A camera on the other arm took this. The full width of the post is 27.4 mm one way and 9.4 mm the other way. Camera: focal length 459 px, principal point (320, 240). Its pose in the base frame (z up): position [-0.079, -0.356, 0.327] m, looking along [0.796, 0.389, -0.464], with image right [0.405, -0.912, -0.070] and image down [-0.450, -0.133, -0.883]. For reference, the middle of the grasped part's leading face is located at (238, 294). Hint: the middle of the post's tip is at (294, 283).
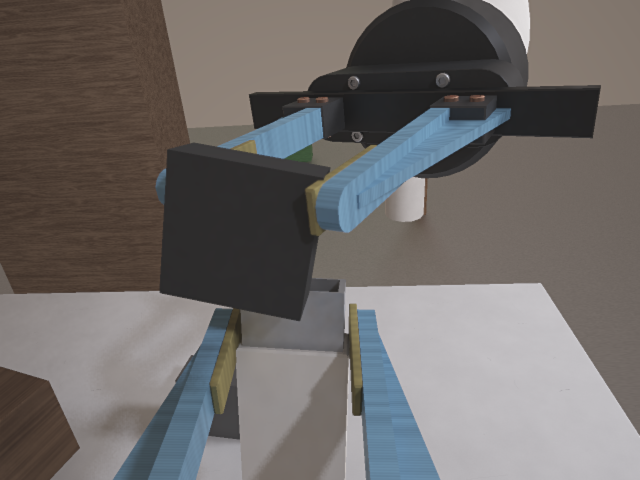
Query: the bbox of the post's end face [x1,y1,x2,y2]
[239, 274, 346, 293]

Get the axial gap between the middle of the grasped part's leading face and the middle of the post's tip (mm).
3 mm

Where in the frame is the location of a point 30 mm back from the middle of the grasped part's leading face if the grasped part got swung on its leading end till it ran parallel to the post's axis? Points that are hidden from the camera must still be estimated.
(231, 169)

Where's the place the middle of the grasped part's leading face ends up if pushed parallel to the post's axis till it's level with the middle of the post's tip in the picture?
(238, 304)

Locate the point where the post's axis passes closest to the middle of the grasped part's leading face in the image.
(294, 274)

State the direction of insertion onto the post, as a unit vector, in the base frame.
[-0.19, 0.00, -0.98]

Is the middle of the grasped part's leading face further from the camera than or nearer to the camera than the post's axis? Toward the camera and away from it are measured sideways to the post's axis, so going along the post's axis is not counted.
nearer

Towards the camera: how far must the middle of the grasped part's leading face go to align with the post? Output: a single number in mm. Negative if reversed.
-11

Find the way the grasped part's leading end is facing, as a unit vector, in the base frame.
[-0.24, 0.14, -0.96]

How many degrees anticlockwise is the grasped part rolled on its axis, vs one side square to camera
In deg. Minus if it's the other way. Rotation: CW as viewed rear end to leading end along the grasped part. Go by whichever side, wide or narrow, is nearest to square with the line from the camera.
-13

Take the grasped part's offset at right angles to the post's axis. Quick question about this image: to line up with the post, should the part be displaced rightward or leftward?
It should be displaced rightward.

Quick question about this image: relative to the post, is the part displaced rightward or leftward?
It's displaced leftward.

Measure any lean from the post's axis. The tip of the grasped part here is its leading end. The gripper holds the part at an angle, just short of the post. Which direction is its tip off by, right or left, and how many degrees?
Left, 9 degrees

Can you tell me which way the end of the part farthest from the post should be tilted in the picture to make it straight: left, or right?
Left

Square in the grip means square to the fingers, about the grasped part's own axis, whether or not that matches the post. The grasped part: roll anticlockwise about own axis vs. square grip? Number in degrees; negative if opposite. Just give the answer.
24

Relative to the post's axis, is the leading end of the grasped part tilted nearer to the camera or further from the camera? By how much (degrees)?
further, 2 deg

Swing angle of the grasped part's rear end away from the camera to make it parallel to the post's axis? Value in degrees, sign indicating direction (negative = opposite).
2
